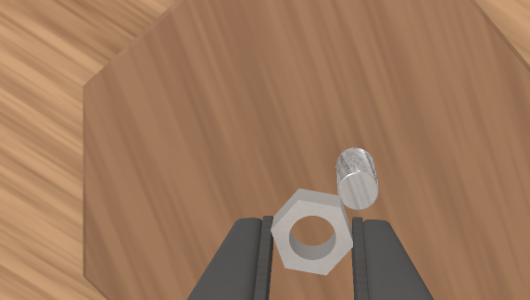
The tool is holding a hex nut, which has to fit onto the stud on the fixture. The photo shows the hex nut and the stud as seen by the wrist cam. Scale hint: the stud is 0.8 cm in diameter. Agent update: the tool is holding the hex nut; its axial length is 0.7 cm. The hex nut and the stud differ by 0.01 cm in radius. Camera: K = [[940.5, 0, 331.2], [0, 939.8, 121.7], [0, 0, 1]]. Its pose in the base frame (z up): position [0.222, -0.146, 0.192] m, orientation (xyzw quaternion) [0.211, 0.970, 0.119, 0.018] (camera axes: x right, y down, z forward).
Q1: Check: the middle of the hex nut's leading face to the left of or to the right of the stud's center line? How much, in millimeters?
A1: left, 8.8 mm
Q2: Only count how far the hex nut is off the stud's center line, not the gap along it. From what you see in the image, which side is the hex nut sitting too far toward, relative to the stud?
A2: The left
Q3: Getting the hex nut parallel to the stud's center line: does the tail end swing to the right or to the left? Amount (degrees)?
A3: 0°
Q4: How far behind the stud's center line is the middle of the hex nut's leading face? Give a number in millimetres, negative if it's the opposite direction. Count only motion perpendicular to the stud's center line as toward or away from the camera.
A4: +2.6
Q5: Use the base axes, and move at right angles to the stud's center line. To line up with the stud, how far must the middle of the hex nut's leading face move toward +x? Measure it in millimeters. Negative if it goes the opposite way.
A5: -9.2
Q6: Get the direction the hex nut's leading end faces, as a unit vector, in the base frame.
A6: [0.00, 0.00, -1.00]
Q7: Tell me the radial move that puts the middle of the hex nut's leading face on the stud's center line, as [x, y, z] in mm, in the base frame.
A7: [-9.2, 0.8, 0.0]
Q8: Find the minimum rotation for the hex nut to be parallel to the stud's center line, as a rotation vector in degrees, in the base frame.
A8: [0, 0, 0]
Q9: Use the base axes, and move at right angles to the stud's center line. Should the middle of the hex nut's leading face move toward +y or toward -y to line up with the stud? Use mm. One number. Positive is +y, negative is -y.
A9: +0.8
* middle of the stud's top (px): (358, 191)
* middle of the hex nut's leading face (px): (312, 224)
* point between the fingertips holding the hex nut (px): (312, 231)
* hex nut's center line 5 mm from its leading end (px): (312, 234)
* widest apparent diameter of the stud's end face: 40 px
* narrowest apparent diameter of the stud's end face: 38 px
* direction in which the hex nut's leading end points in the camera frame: [-0.01, -0.24, 0.97]
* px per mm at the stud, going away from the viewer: 5.0
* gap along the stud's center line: 9.8 mm
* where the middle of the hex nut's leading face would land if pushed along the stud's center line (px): (313, 207)
